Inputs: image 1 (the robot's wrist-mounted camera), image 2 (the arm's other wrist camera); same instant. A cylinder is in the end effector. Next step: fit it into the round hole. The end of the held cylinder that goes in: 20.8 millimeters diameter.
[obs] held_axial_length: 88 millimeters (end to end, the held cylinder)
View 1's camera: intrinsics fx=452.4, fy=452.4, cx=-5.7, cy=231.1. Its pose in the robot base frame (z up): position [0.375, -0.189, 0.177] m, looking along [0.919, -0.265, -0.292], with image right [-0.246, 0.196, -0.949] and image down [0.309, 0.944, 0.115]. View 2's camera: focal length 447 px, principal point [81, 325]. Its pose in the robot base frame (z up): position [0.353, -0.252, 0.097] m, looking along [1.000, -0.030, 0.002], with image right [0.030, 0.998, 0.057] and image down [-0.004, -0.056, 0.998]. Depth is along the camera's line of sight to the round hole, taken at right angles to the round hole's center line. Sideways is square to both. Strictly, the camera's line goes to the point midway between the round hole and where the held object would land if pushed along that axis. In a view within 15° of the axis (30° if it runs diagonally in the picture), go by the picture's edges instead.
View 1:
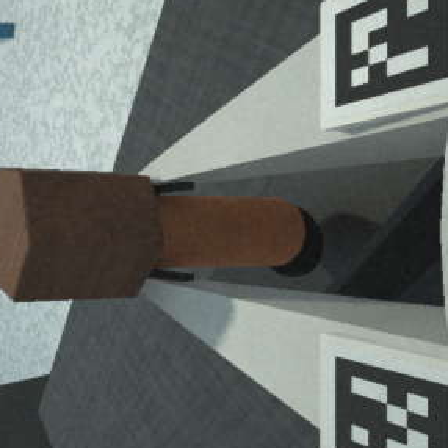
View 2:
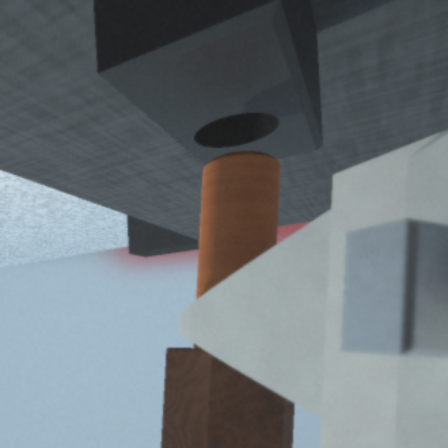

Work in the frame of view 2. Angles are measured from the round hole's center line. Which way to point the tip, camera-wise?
Toward the camera.
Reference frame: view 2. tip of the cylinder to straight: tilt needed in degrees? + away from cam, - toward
-3°
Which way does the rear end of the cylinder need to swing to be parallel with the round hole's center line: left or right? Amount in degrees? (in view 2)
6° right
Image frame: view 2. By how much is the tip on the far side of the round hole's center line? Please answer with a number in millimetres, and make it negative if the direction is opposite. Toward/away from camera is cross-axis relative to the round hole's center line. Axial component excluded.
-9.2
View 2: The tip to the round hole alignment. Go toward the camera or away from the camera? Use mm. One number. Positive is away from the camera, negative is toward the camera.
9.2
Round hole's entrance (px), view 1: [286, 240]
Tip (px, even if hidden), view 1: [277, 231]
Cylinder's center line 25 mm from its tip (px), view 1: [210, 231]
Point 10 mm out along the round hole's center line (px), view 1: [263, 244]
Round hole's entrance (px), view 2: [235, 131]
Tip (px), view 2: [241, 163]
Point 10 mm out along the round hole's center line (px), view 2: [237, 164]
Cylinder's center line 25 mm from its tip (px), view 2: [236, 251]
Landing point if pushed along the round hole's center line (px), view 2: [238, 118]
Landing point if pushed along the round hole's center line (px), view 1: [308, 226]
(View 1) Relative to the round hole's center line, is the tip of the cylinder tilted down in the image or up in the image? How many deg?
7° down
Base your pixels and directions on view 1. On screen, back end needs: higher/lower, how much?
Lower, 7°
